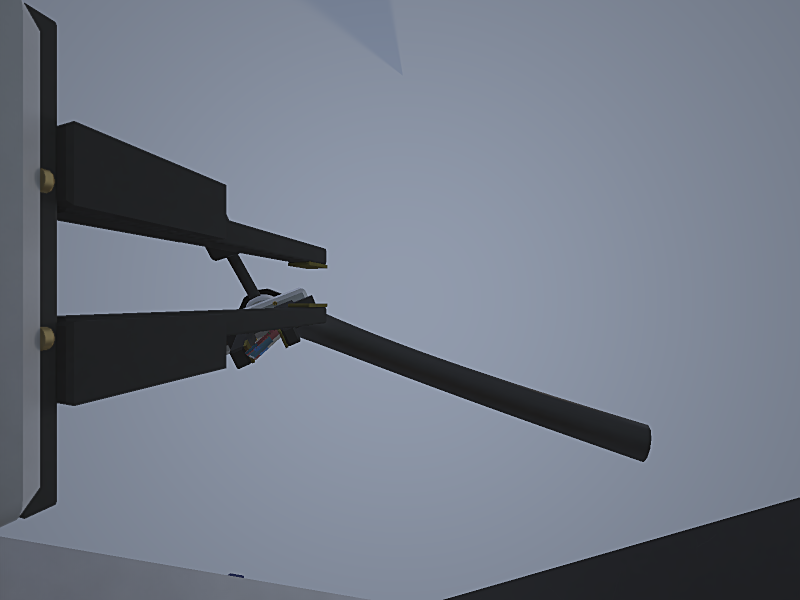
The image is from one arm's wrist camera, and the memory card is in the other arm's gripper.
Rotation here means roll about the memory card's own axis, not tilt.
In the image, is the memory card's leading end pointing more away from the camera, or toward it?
Toward

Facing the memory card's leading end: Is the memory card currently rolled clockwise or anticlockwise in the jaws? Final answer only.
Anticlockwise

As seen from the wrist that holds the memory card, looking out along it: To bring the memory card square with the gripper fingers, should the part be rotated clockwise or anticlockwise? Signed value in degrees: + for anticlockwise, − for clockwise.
20.6

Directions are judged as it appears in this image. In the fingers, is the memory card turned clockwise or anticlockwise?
Anticlockwise

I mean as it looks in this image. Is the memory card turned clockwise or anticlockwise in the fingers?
Anticlockwise
